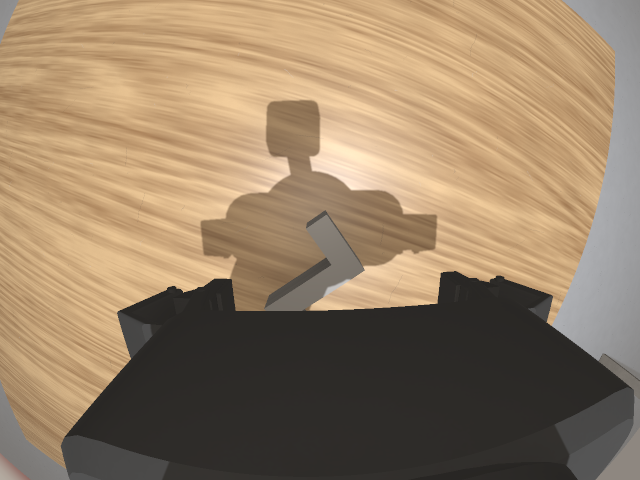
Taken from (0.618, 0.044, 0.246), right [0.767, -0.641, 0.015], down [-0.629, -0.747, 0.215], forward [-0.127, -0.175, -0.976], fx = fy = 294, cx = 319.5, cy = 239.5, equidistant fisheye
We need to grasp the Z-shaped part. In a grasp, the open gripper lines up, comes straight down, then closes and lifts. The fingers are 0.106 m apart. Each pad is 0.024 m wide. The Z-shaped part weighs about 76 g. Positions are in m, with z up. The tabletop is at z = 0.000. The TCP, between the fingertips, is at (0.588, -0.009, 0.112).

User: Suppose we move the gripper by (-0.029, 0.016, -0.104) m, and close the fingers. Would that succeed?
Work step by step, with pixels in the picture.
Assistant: Open fingertips: (230, 257) and (353, 254)
Their height above the table: 0.008 m
Way in: a finger hits the Z-shaped part at (357, 259).
Answer: No

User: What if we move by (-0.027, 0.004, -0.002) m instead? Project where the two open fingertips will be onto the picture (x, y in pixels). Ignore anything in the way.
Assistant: (198, 319) and (393, 317)

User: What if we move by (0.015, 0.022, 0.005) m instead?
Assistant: (222, 253) and (444, 247)

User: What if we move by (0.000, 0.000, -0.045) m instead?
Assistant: (251, 271) and (411, 267)

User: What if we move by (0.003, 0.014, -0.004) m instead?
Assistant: (221, 273) and (426, 268)
